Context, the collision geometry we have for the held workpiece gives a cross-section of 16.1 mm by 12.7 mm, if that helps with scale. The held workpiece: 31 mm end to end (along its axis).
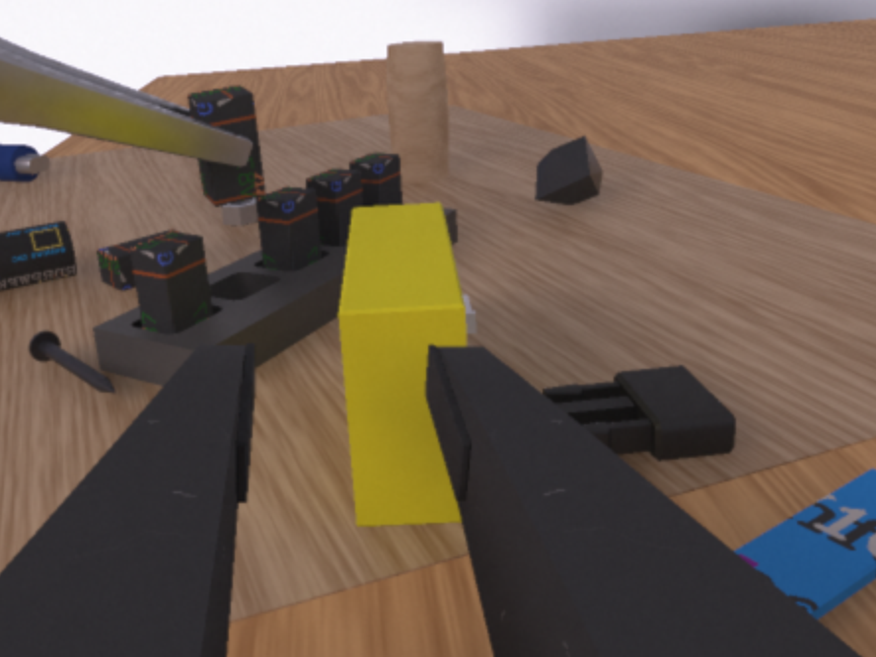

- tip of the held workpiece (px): [234, 195]
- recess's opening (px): [239, 285]
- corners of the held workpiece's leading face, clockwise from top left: [204, 195], [252, 184], [265, 195], [215, 207]
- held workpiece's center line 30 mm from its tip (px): [220, 97]
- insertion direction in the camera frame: [0.07, 0.95, 0.31]
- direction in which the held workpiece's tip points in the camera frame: [0.08, 0.91, 0.42]
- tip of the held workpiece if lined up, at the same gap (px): [228, 200]
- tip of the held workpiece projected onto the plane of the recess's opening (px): [244, 279]
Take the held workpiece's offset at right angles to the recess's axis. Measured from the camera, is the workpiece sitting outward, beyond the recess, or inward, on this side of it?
Outward
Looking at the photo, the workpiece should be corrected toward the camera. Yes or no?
Yes
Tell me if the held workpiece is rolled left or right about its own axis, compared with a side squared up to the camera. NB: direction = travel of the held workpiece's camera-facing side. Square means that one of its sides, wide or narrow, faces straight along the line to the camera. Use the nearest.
right
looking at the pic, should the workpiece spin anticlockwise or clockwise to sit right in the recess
anticlockwise
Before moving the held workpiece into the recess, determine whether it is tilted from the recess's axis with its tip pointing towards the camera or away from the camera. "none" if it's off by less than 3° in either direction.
away
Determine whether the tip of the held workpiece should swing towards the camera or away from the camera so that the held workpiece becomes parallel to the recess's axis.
towards
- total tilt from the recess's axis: 7°
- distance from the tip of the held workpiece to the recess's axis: 5.2 mm
